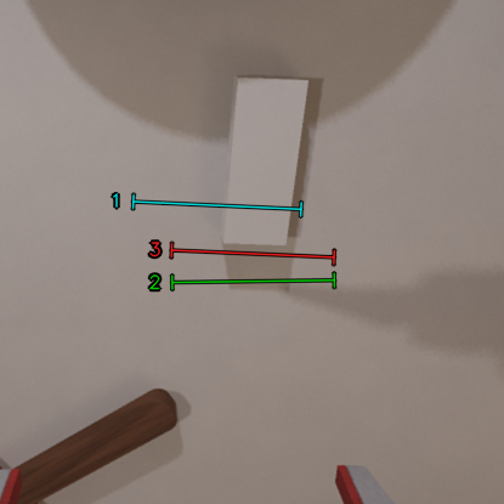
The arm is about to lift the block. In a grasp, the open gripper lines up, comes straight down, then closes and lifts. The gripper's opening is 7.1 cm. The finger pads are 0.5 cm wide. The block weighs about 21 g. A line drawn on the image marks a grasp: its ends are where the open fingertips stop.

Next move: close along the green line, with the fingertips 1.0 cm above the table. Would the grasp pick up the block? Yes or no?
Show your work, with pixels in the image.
Open fingertips: (172, 282) and (334, 280)
Way in: clear.
Between the pads: nothing. They close 1.5 cm to the side of it.
Answer: No
